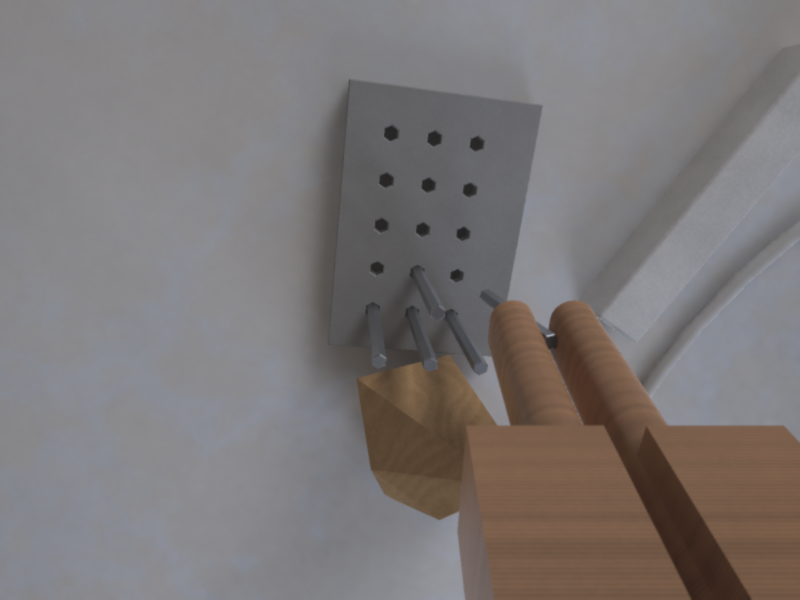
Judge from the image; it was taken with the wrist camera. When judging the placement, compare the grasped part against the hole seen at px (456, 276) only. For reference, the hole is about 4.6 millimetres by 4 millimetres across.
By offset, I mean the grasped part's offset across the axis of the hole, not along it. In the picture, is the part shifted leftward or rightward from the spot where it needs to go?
It's shifted rightward.
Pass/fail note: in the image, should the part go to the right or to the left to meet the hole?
To the left
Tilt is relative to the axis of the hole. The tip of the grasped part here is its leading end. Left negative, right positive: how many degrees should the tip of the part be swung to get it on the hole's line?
4°
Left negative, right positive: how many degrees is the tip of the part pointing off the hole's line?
-4°
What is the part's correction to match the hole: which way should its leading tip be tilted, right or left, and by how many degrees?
Right, 4 degrees
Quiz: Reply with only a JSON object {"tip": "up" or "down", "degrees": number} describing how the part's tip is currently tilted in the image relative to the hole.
{"tip": "down", "degrees": 3}
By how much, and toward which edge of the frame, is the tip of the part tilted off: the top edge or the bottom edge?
3° toward the bottom edge
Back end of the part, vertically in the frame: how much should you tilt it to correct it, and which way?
3°, down
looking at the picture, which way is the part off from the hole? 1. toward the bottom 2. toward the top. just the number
1
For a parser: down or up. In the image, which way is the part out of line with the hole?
down
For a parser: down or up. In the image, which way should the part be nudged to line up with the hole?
up
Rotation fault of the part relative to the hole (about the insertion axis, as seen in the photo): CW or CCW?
CW
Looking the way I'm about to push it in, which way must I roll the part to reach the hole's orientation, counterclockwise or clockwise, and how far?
Counterclockwise, 13°.
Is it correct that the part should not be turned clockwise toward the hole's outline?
Yes
